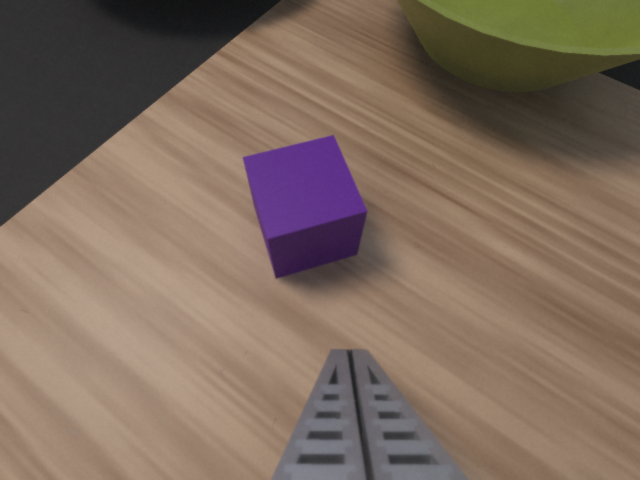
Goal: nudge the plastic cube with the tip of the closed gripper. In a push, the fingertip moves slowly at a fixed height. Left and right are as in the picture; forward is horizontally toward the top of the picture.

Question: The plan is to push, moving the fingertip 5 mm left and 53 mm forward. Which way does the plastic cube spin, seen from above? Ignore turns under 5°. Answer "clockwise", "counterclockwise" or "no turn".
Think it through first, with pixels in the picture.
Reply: The push goes from [348, 369] to [327, 207].
In the picture, it goes mostly up.
The center of mass is at [303, 209]. Projected to the push's height, it's at [303, 198].
The push's line passes right of the center of mass.
Pushing up, right of the center of mass, turns it counterclockwise.
Answer: counterclockwise

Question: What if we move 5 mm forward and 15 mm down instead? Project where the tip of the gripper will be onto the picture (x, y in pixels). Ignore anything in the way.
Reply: [343, 361]
